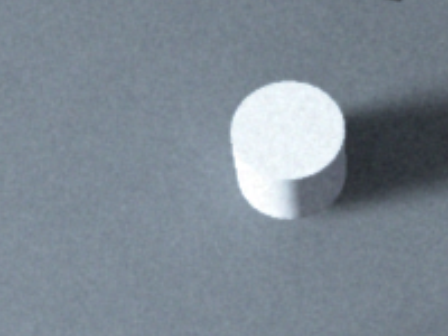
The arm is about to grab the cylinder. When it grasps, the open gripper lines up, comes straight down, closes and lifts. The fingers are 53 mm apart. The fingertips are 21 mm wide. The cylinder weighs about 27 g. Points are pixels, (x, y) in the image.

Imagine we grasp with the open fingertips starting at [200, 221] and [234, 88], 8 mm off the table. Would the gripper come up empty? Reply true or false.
true
